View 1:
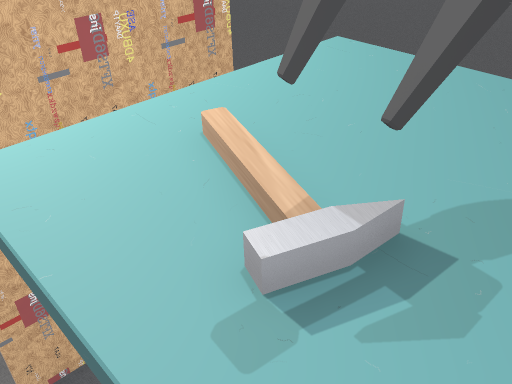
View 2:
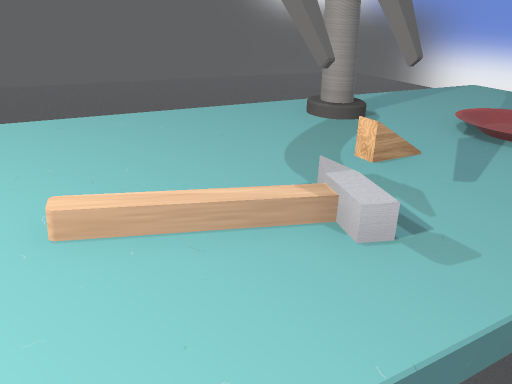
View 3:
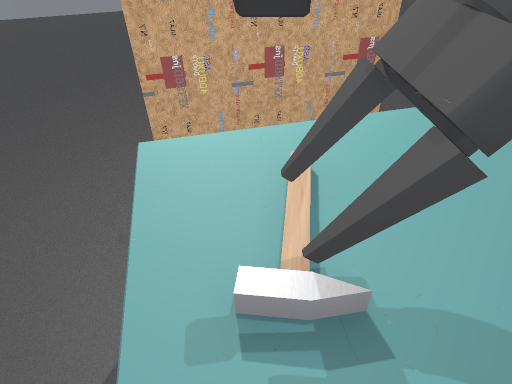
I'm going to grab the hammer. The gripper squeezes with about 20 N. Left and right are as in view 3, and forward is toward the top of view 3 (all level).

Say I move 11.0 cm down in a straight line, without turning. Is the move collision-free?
No
